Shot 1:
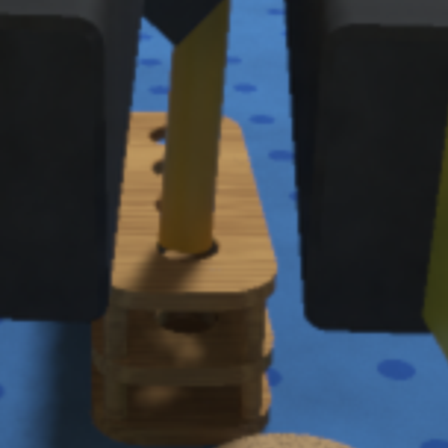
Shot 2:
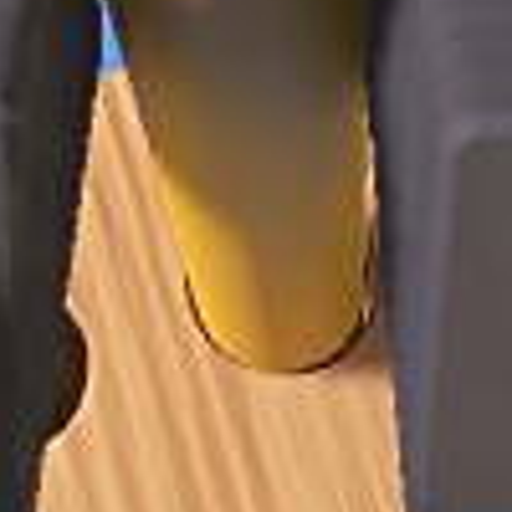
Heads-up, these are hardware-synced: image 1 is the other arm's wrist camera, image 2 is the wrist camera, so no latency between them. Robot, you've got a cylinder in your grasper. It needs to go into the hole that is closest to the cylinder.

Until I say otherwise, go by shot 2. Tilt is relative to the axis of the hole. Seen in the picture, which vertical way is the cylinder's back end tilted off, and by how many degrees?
Up, 2°
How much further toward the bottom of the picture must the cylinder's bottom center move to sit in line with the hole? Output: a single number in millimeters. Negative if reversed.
-1
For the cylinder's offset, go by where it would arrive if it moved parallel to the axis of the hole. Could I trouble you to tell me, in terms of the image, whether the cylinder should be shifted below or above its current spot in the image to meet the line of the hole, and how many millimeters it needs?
Above, 1 mm
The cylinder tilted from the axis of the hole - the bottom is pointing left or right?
right
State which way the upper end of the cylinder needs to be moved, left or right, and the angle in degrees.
Right, 4 degrees
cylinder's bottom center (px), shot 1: (184, 242)
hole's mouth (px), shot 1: (188, 245)
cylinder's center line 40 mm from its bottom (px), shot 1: (197, 73)
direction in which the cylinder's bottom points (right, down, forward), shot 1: [-0.07, 0.98, 0.19]
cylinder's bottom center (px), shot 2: (279, 288)
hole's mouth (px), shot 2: (282, 277)
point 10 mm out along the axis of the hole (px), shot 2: (287, 245)
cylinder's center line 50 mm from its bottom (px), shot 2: (246, 42)
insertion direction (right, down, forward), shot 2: [0.02, 0.35, 0.94]
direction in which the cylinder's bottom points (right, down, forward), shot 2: [0.08, 0.38, 0.92]
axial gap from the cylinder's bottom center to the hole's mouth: 1 mm
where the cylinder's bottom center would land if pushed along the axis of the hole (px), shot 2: (279, 290)
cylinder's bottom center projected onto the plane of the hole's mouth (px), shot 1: (184, 244)
